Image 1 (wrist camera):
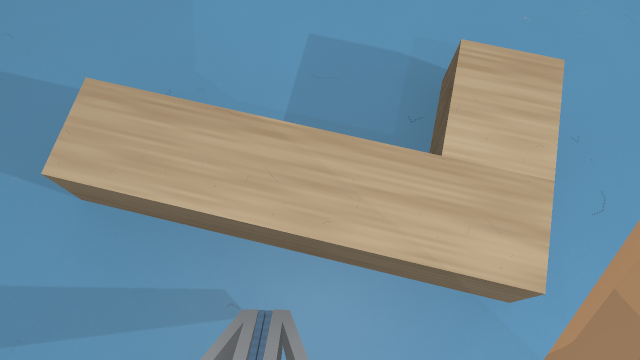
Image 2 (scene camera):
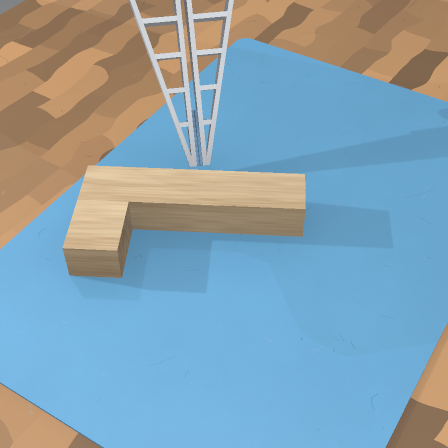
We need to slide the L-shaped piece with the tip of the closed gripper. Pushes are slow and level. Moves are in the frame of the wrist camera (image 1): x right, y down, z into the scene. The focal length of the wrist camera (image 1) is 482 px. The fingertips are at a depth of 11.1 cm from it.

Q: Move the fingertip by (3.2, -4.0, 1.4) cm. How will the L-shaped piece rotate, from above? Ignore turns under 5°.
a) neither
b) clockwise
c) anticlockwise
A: c
